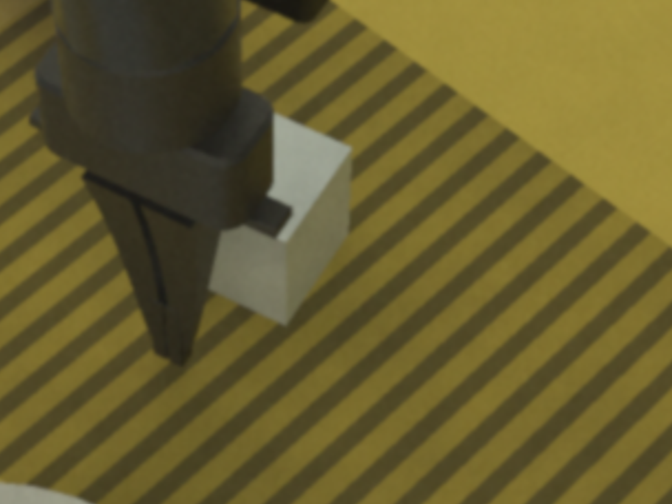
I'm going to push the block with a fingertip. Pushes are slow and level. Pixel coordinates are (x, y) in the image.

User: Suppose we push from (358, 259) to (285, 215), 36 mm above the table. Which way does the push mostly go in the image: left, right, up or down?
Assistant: left

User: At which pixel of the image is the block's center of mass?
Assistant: (274, 217)

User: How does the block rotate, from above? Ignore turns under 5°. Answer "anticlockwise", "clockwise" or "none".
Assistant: none
